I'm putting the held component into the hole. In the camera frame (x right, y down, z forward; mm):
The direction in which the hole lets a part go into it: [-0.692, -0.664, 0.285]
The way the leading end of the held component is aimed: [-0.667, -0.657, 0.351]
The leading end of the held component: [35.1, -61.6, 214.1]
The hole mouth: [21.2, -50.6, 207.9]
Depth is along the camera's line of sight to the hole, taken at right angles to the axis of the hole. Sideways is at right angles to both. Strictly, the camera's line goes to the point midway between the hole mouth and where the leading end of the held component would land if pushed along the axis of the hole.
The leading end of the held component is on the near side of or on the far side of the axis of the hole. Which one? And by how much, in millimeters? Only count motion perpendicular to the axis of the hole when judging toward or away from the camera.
far side, 11.4 mm
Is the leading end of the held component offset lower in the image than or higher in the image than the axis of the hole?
higher
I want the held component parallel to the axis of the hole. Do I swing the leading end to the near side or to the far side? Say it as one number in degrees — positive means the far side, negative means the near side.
-4
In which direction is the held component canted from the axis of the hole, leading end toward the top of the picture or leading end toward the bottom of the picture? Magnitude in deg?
down, 1°
